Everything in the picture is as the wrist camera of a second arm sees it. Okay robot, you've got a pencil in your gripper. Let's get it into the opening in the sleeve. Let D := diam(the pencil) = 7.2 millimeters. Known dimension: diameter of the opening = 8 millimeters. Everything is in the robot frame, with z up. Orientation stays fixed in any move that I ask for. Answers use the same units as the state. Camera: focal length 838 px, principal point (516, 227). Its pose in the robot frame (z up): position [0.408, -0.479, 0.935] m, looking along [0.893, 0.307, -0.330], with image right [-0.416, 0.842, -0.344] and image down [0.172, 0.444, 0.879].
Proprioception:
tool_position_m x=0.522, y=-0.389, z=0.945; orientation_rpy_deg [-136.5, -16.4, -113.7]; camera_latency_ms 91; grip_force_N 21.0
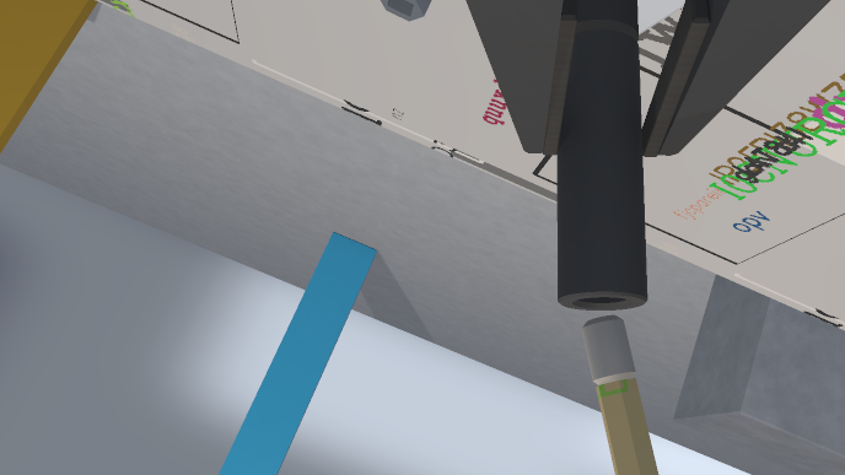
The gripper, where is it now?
x=0.522, y=-0.389, z=0.945

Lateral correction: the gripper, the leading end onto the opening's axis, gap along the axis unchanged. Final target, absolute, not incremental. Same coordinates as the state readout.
x=0.513, y=-0.394, z=0.946
